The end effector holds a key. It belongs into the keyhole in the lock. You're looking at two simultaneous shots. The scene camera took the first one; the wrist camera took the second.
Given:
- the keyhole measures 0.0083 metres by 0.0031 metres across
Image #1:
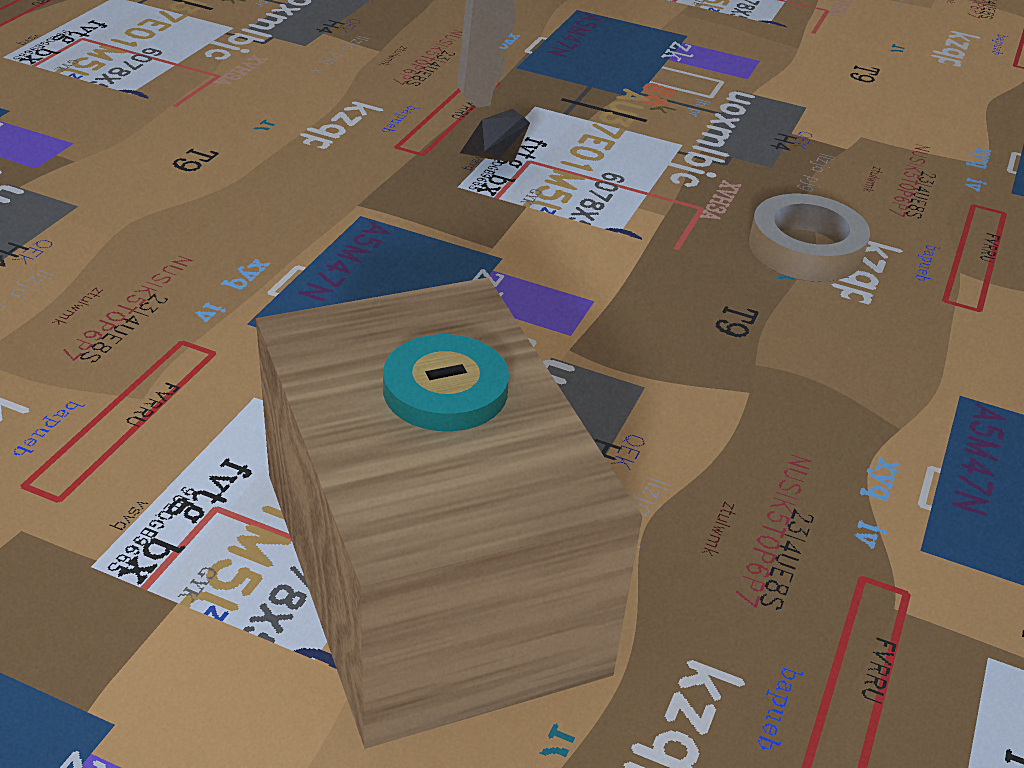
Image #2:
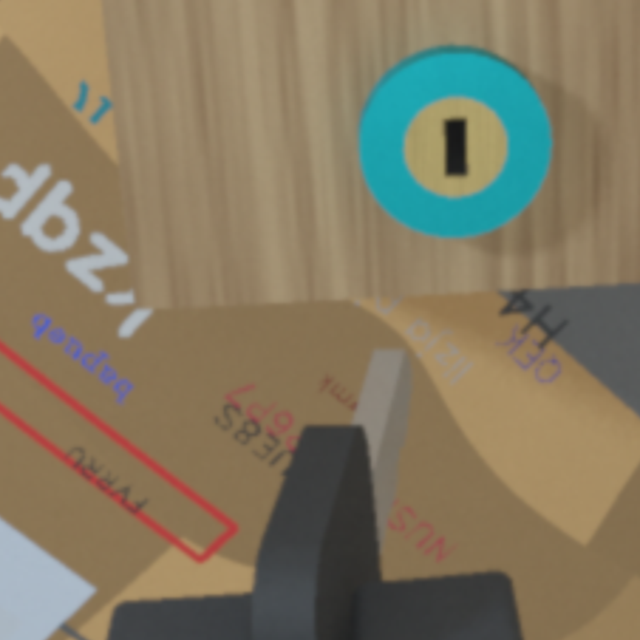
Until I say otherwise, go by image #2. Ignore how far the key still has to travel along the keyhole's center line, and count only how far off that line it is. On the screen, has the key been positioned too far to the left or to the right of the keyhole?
It has been positioned too far to the left.
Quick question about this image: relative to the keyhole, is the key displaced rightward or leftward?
It's displaced leftward.
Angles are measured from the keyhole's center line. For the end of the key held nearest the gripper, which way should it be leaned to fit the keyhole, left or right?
right
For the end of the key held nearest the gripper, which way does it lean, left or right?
left
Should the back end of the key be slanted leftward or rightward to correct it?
It should be slanted rightward.
